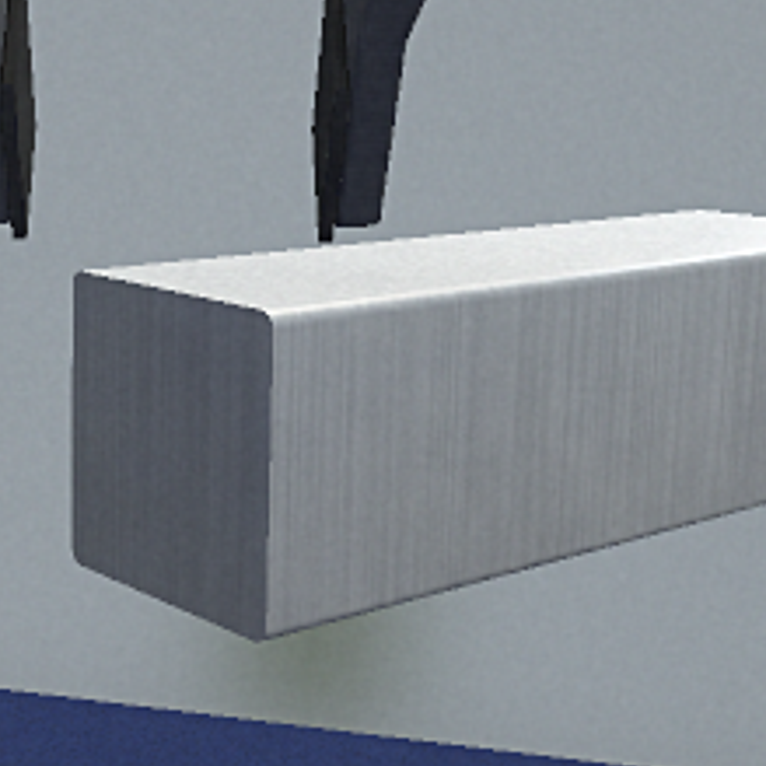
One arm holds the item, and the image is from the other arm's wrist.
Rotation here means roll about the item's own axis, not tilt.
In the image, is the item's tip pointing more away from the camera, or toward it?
Toward

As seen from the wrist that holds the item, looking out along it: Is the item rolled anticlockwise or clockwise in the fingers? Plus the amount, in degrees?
6° anticlockwise
